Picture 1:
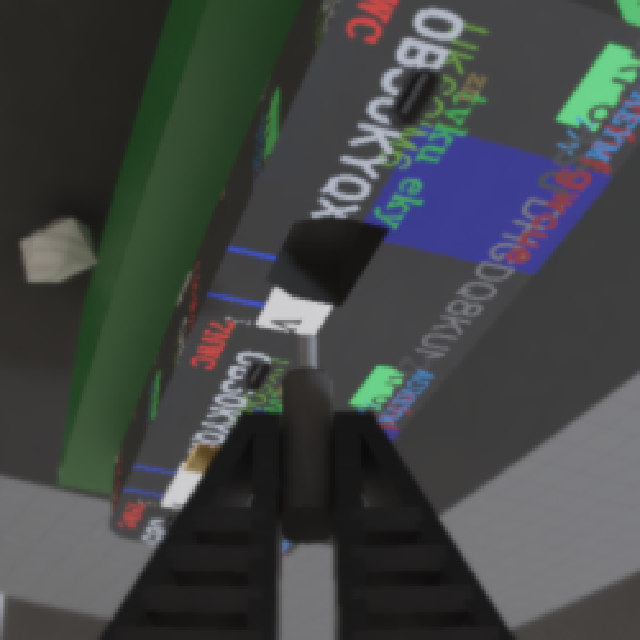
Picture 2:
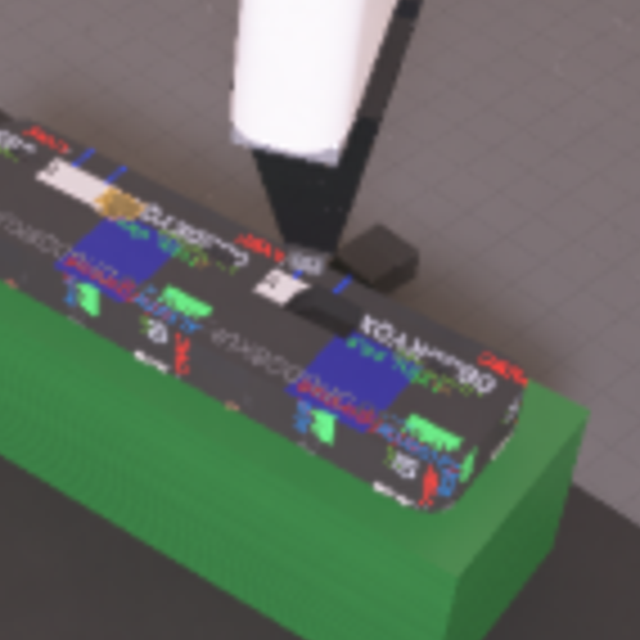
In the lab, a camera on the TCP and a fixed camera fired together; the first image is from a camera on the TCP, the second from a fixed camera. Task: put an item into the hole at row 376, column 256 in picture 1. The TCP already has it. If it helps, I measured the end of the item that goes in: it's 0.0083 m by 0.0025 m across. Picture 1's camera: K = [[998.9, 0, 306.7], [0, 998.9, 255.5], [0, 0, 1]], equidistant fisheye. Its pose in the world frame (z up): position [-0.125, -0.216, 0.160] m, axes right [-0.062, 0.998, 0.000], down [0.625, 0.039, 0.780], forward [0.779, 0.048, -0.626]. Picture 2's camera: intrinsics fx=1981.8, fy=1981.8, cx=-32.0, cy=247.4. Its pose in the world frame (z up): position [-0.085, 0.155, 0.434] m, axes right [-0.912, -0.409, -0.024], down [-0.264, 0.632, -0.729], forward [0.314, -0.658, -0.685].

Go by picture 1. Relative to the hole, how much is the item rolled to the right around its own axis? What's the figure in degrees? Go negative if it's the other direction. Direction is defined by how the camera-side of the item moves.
-19
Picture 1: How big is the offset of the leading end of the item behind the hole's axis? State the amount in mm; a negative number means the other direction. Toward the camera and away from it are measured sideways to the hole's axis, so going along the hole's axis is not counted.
-24.4
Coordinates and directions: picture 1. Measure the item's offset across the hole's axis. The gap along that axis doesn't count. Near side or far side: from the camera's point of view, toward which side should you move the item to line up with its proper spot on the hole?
Far side
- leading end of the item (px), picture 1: x=307, y=349
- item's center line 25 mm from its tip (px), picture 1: x=307, y=510
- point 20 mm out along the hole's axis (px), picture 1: x=253, y=484
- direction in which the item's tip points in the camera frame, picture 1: [0.00, -0.78, 0.63]
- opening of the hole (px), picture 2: x=220, y=255
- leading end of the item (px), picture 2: x=306, y=268
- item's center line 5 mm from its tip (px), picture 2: x=307, y=254
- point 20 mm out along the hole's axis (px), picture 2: x=225, y=198
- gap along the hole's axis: 10.4 mm
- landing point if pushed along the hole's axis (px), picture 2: x=302, y=297
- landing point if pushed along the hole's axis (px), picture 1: x=307, y=290
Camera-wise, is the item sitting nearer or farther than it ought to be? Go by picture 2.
nearer
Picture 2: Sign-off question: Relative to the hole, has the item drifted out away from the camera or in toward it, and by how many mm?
In toward the camera, 12.7 mm
